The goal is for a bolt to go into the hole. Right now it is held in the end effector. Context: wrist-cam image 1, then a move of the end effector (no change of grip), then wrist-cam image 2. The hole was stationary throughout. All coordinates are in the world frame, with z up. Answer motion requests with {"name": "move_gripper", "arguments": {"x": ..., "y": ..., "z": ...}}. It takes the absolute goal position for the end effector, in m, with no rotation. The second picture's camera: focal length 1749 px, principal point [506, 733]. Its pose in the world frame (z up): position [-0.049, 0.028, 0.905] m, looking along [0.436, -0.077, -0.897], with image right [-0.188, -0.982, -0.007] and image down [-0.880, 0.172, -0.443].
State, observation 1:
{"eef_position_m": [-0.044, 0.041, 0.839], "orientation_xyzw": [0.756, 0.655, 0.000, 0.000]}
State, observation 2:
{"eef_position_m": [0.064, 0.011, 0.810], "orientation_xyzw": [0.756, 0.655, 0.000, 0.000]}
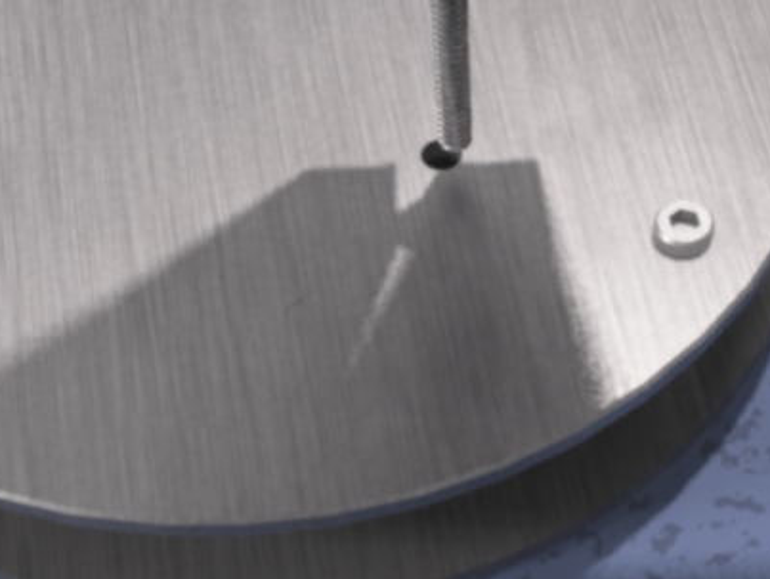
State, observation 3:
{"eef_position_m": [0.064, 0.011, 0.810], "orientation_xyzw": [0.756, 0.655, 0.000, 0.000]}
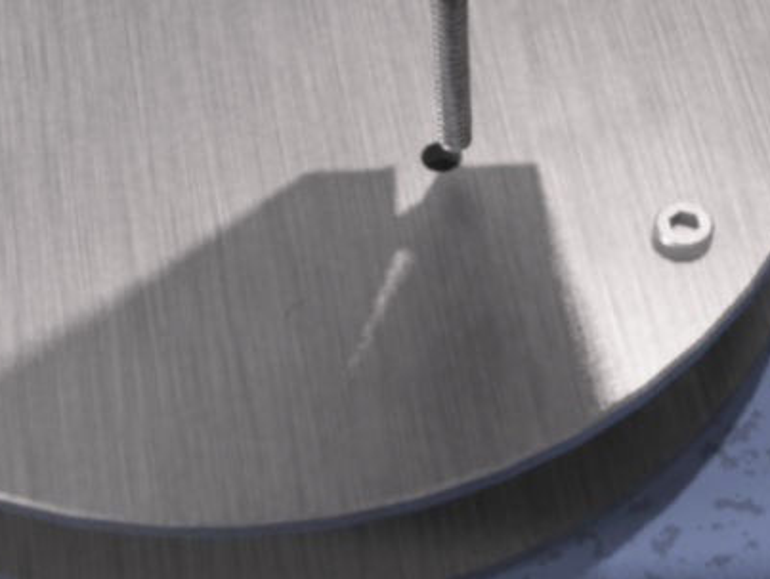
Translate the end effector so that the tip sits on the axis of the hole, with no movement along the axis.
{"name": "move_gripper", "arguments": {"x": 0.066, "y": 0.012, "z": 0.810}}

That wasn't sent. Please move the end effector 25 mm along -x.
{"name": "move_gripper", "arguments": {"x": 0.039, "y": 0.011, "z": 0.810}}
